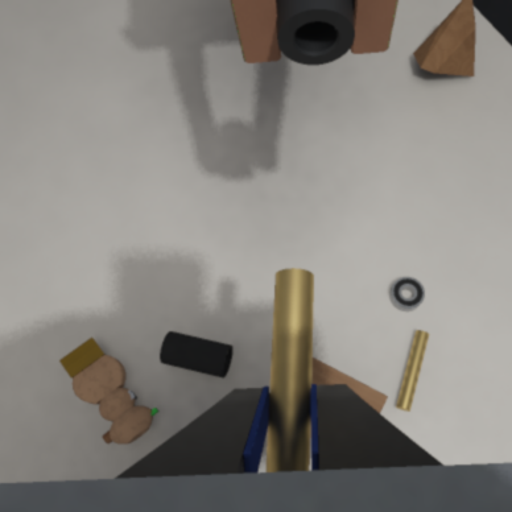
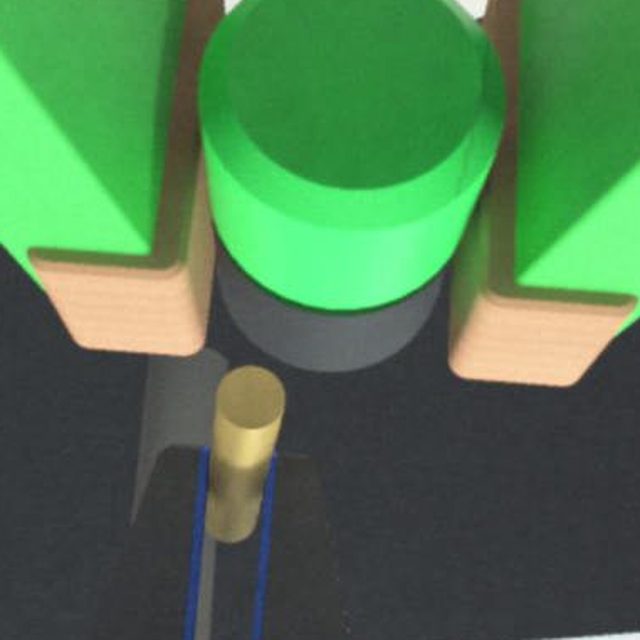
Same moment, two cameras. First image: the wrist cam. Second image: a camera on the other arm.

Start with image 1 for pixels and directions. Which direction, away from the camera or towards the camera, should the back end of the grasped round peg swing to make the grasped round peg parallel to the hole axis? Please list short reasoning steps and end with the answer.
If it were straight, the grasped round peg would be seen about 76° from end-on
It's seen about 68° from end-on
Its back end leans 76 - 68 = 8° towards the camera, so its tip points away from the camera
Final answer: away

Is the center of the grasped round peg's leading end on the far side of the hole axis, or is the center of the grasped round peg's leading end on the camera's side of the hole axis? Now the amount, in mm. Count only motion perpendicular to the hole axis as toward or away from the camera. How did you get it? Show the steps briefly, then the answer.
Image 1: tip at (294, 275), hole at (316, 39)
Image 2: tip at (251, 397), hole at (329, 264)
Let g be the gap along the axis, d the offset away from image 1's camera, and s the offset to the right in image 1
s ≈ -7.8 mm
In image 1 it looks 47.0 mm out along the axis: 0.78 g + 0.62 d + 0.02 s = 47.0
In image 2 it looks 18.8 mm out along the axis: 0.38 g - 0.92 d - 0.05 s = 18.8
Solving: g = 57.5 mm, d = 3.7 mm
Final answer: far side, 3.7 mm

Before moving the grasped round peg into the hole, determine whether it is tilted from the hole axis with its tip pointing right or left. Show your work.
Tip at (294, 275)
30 mm back along its center line: (290, 405)
If it were straight, that would be at (300, 406)
The difference has a component of 9.5 px left
At about 4.55 px/mm, that's 9.5 / 4.55 = 2.1 mm
Its back end leans asin(2.1 / 30) = 4° that way, so its tip points right
Final answer: right
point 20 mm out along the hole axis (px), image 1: (320, 115)
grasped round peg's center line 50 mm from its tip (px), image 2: (230, 512)
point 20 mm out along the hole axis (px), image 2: (319, 339)
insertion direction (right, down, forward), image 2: [0.05, -0.34, -0.94]
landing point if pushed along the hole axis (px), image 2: (241, 218)
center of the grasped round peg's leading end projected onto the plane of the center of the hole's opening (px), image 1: (285, 51)
